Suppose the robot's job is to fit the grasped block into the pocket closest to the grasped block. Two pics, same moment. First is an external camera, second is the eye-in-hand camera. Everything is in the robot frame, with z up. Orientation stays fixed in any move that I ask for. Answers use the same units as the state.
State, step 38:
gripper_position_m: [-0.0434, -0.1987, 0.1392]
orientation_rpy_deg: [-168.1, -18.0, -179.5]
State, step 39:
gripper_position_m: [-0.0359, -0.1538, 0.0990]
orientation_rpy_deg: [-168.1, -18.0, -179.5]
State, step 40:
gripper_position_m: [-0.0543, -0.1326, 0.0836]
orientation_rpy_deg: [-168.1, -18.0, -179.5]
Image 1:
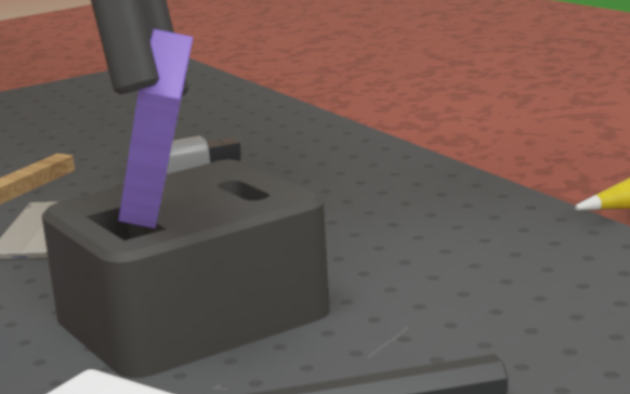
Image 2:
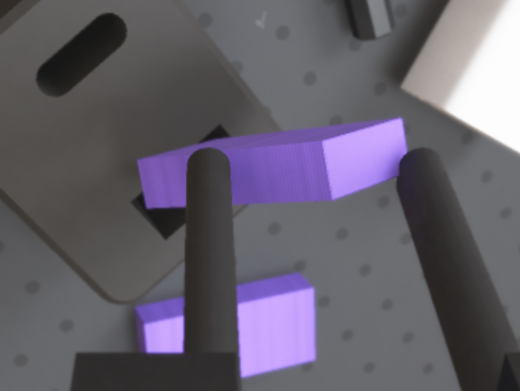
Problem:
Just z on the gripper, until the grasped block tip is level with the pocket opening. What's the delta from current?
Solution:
[0.0000, 0.0000, -0.0058]
